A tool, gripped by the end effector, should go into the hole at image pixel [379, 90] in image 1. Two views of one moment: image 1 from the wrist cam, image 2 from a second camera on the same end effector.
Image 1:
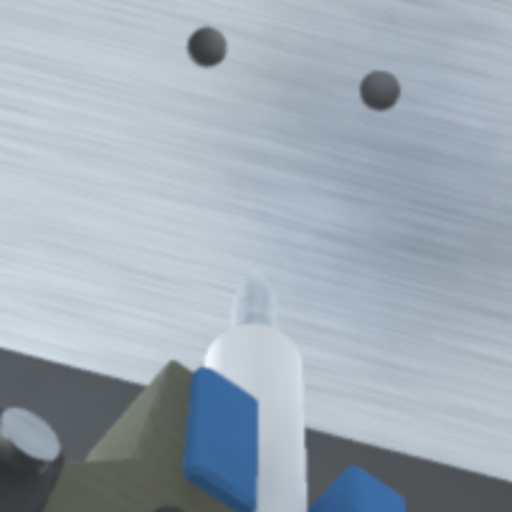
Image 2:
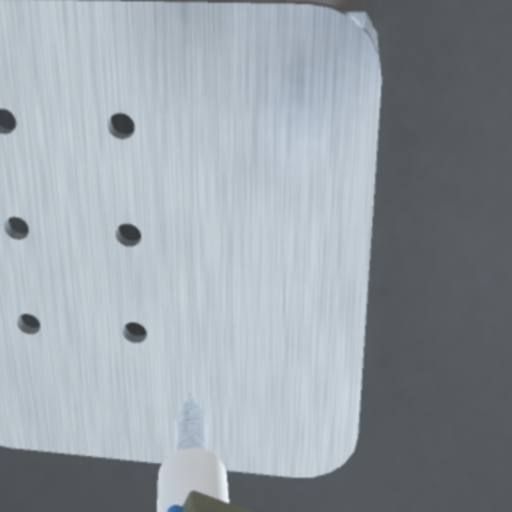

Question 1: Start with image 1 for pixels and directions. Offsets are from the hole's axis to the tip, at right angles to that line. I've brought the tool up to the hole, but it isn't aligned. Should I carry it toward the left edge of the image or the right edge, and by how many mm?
The right edge, 13 mm
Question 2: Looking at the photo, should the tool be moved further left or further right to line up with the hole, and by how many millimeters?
Further right, 13 mm
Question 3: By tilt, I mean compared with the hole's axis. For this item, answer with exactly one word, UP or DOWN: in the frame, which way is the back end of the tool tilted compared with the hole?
DOWN
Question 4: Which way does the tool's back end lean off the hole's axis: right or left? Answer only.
Right
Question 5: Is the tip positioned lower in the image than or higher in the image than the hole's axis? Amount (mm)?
Lower, 17 mm
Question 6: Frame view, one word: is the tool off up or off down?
down
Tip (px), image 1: (255,272)
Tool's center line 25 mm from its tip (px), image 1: (253,379)
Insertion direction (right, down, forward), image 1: [0.09, -0.19, 0.98]
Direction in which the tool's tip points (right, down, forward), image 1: [0.00, -0.40, 0.91]
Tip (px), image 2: (190,395)
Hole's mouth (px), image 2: (128,235)
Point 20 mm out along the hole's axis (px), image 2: (102,285)
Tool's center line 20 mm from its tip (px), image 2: (192,468)
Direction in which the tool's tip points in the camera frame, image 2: [-0.03, -0.26, 0.96]
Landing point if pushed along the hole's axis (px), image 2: (221,277)
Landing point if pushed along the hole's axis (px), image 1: (283,211)
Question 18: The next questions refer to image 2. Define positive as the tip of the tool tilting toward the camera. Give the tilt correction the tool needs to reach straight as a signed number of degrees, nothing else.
11
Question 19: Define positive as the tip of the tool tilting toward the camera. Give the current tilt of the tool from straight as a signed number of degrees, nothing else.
-11
